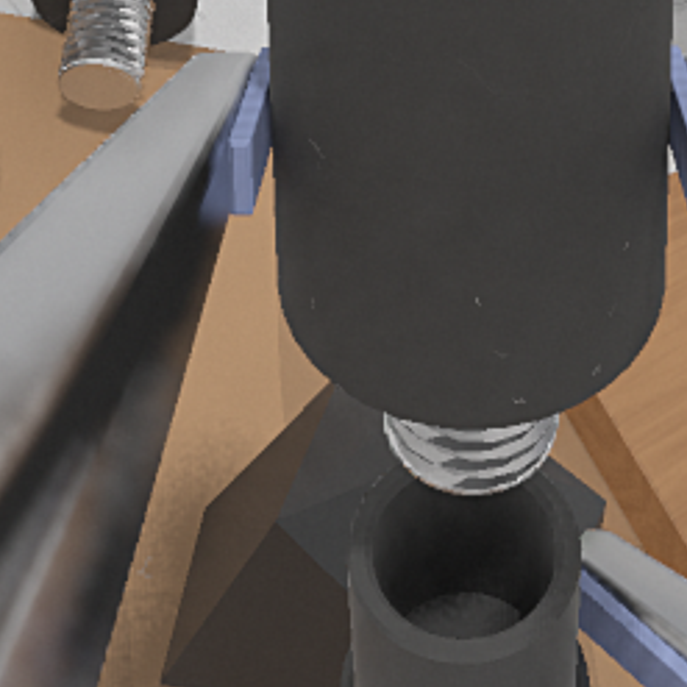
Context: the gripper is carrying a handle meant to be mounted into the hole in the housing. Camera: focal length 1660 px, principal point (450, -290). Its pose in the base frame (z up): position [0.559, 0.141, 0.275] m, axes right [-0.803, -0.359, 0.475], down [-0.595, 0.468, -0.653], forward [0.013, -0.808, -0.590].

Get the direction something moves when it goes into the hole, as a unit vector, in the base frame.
[-0.52, 0.00, -0.86]

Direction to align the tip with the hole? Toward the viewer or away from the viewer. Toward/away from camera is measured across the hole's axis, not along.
Toward

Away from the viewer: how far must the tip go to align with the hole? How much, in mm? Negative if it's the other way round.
-5.4

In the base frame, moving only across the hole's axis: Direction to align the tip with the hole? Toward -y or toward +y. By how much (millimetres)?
5.3 mm +y

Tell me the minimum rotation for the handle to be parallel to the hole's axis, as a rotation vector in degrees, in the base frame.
[0, 0, 0]

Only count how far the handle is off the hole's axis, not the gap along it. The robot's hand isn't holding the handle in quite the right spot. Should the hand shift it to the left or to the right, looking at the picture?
It should shift it to the left.
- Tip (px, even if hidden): (471, 420)
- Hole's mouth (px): (464, 544)
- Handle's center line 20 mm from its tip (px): (471, 264)
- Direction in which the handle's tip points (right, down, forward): [0.01, 0.87, 0.50]
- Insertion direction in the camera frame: [0.01, 0.87, 0.50]
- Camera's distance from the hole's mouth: 16.7 cm
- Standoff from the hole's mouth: 9.9 mm
